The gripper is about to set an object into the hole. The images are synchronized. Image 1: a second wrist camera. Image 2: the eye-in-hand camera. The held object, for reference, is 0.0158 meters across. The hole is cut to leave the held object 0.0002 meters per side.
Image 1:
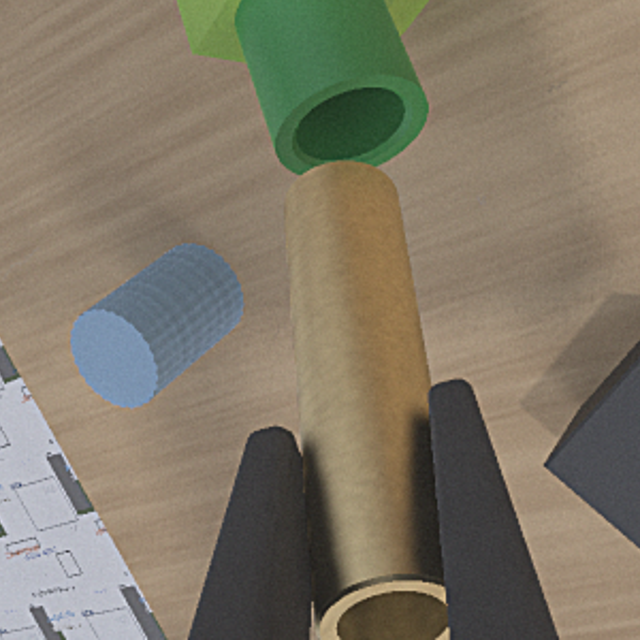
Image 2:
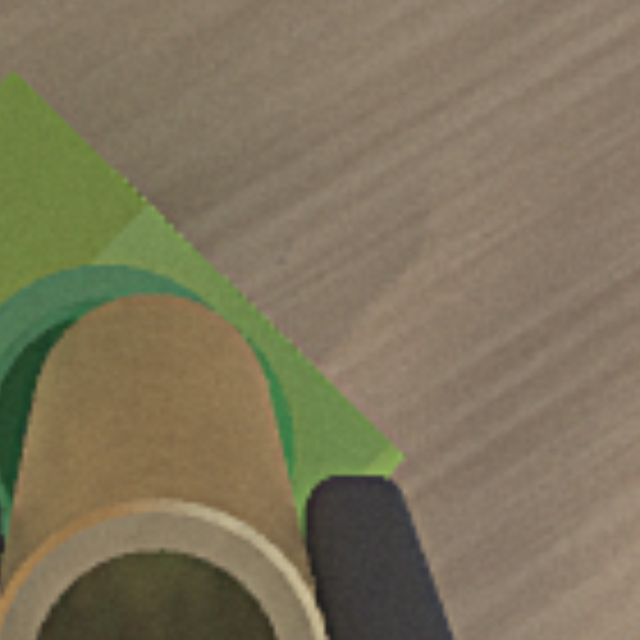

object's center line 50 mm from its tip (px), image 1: (382, 530)
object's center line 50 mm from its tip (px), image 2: (155, 617)
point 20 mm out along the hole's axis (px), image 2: (52, 409)
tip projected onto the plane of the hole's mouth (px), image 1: (319, 143)

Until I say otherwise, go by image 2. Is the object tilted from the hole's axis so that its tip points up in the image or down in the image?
up

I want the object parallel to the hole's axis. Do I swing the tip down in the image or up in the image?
down
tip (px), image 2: (152, 414)

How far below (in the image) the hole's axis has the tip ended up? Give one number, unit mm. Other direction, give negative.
-0.3
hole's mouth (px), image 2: (101, 428)

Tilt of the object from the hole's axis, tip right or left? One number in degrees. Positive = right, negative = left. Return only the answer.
-8.0

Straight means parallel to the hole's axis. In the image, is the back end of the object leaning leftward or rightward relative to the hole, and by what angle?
Rightward, 8.0°
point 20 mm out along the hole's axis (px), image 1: (396, 244)
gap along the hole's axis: 10.8 mm

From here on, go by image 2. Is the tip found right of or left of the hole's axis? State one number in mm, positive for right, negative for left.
5.1

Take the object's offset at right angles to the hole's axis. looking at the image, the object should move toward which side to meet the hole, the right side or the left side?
the left side
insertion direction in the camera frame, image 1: [-0.30, -0.72, 0.63]
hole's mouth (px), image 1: (352, 129)
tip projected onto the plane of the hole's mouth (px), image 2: (173, 424)
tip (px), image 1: (341, 204)

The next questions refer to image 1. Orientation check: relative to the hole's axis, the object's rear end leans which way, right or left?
left

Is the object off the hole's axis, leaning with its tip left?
no

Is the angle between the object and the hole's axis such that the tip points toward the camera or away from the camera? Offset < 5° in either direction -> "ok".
away

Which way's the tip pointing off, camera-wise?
Away from the camera.
